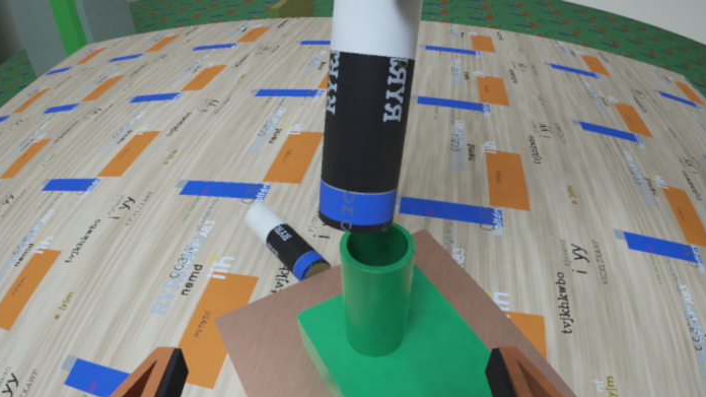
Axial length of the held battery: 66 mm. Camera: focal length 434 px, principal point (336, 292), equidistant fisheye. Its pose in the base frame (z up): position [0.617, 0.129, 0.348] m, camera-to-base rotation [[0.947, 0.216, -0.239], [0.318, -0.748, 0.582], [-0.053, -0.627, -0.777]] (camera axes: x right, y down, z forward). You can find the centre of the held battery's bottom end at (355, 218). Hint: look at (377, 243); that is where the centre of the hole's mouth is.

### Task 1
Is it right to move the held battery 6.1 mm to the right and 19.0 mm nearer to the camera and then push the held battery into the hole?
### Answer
No. That move goes the wrong way. Swing the held battery's top 7° to the left and 18° nearer to the camera, pivoting on its bottom. Move the held battery 6.1 mm to the right and 19.0 mm further from the camera. Then slide it straight in.

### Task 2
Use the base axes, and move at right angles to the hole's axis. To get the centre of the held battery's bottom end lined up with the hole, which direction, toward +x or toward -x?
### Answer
+x

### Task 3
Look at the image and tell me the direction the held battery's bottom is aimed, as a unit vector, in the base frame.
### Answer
[-0.03, -0.33, -0.95]

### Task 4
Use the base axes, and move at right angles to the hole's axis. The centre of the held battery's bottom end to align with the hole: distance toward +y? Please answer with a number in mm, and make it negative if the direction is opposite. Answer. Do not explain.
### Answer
19.9

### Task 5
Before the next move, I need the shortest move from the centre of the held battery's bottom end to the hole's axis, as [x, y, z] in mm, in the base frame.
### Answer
[0.7, 19.9, 0.0]
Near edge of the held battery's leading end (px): (355, 234)
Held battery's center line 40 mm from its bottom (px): (373, 51)
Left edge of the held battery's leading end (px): (318, 214)
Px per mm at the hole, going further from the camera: 2.2
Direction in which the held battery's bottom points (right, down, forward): [-0.08, 0.83, 0.55]

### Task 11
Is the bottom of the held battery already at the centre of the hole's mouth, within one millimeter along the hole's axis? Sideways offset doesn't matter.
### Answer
No
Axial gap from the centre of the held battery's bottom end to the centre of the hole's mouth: 27.6 mm
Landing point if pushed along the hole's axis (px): (357, 289)
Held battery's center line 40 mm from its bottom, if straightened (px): (349, 62)
